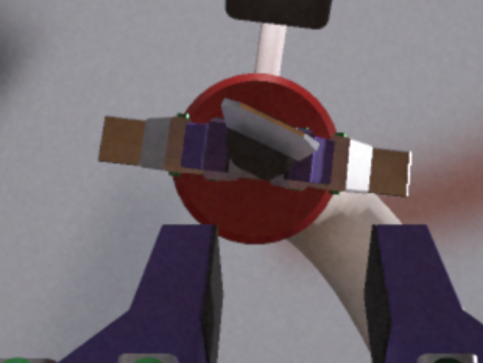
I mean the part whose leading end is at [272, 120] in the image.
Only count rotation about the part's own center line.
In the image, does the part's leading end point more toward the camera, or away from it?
Toward
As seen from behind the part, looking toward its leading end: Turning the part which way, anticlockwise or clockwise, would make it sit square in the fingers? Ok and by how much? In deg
Clockwise, 19°
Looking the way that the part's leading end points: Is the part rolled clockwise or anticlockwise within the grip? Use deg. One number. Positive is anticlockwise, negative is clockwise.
19
